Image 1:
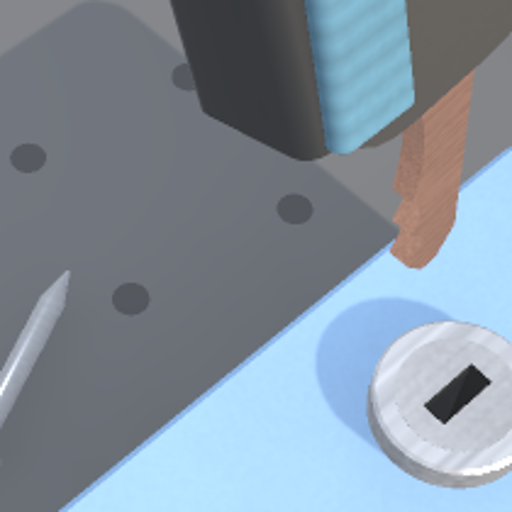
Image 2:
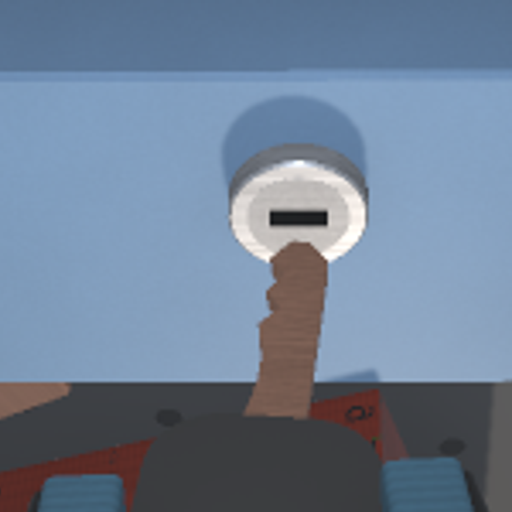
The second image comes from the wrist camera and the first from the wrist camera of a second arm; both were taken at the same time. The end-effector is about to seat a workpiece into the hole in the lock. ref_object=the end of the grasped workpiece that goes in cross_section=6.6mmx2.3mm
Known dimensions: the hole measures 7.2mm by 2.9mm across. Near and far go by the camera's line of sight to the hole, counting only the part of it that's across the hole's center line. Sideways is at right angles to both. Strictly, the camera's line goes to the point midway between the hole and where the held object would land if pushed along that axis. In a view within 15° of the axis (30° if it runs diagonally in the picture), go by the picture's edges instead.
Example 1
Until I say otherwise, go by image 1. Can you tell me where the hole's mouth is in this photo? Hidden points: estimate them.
(457, 394)
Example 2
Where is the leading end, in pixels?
(419, 255)
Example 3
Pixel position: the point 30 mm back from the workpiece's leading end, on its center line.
(436, 56)
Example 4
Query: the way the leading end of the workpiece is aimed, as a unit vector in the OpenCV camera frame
[0.08, 0.43, 0.90]
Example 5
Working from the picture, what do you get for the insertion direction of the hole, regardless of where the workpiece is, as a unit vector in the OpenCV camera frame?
[-0.04, 0.46, 0.89]
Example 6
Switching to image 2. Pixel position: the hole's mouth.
(298, 218)
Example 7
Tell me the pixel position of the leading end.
(300, 249)
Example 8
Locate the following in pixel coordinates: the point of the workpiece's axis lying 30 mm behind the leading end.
(268, 447)
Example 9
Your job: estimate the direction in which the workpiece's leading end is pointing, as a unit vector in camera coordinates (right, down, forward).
[0.13, -0.70, 0.70]
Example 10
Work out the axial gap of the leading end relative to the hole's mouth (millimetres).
15.3 mm
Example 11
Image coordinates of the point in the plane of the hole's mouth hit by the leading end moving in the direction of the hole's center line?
(300, 160)
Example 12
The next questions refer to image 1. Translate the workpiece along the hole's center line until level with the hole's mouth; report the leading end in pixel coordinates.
(394, 333)
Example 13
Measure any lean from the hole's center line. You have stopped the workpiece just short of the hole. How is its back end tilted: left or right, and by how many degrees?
Left, 6°
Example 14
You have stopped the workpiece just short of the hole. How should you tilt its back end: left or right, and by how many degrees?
Right, 6°
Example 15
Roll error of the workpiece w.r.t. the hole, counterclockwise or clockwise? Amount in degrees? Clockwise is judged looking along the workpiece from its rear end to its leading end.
counterclockwise, 1°
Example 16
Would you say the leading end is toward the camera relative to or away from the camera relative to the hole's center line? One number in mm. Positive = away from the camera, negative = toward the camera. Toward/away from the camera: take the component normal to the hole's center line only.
+4.1
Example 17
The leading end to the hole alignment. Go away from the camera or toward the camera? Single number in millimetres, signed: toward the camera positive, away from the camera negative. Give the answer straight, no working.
+4.1
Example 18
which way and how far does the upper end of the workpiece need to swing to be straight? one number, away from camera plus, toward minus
+4°
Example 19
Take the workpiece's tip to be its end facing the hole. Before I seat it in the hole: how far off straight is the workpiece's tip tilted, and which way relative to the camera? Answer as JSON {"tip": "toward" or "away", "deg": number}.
{"tip": "away", "deg": 4}
